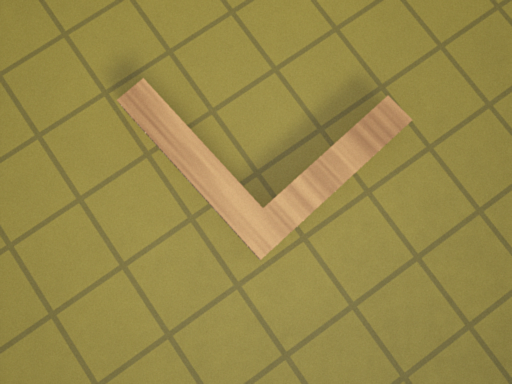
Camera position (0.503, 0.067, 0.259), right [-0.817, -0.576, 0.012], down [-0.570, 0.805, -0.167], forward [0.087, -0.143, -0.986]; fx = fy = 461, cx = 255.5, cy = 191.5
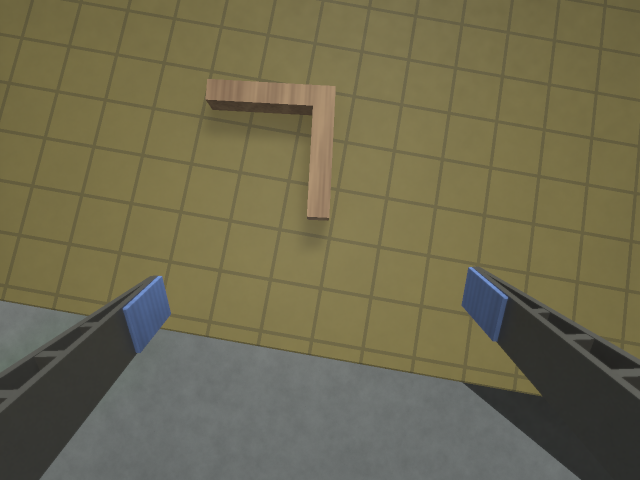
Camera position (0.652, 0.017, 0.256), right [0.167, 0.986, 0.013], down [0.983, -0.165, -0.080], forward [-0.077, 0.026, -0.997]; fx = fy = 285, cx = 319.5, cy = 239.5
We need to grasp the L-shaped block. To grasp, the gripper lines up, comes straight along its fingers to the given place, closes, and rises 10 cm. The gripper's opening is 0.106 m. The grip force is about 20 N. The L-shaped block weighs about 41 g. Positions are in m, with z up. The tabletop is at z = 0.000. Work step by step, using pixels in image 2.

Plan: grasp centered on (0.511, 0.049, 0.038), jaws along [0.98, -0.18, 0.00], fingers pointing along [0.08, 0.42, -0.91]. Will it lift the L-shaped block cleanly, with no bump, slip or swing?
Open fingertips: (325, 146) and (327, 21)
Their height above the table: 0.038 m
Way in: clear.
Between the pads: nothing. They close 0.019 m short of it.
Answer: No.
